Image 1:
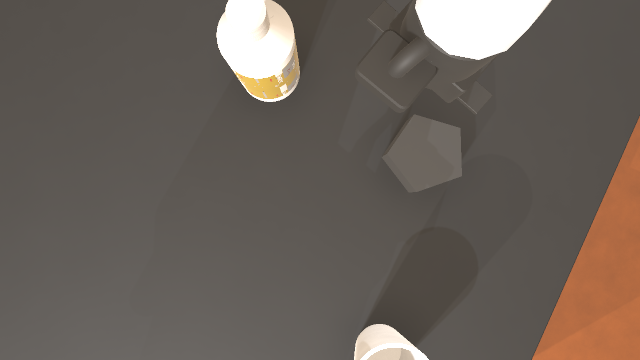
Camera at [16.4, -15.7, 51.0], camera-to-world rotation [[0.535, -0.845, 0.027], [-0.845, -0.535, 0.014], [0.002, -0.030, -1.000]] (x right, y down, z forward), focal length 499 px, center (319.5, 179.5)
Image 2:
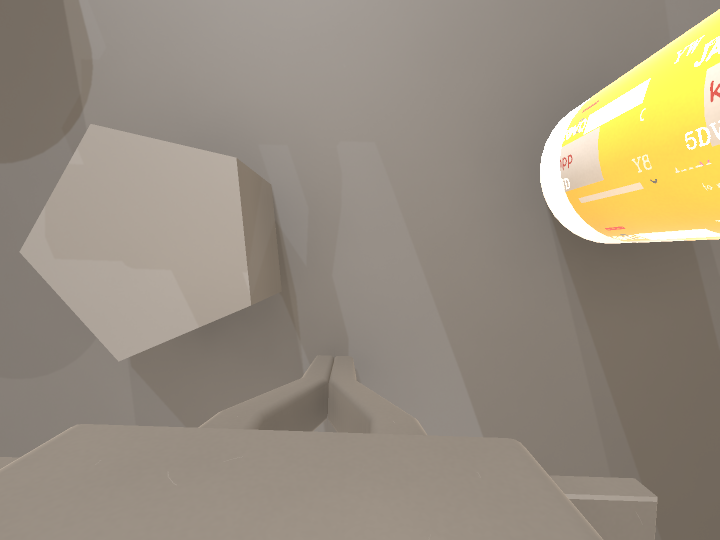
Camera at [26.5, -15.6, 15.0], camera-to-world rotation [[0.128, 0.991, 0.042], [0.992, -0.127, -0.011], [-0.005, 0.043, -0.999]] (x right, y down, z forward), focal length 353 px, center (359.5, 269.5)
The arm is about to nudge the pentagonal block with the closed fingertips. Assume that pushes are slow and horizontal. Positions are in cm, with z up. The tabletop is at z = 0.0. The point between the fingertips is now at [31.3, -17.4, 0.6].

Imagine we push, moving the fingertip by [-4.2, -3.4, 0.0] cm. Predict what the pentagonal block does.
It slides along with almost no turn.
